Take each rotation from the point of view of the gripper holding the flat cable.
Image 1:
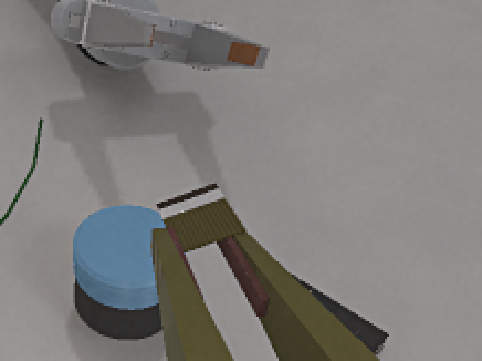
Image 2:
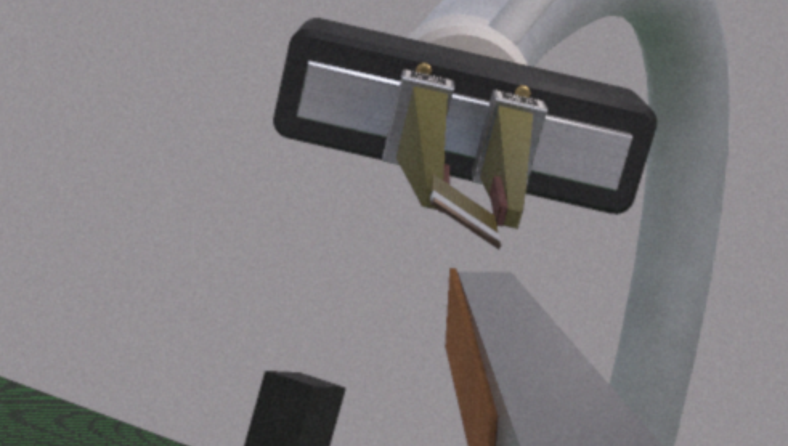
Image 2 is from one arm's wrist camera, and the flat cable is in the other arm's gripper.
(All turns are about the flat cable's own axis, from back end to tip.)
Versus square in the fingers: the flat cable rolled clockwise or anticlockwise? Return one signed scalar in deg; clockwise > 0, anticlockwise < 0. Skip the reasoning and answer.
-21

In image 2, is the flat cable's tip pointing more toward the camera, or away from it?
Toward
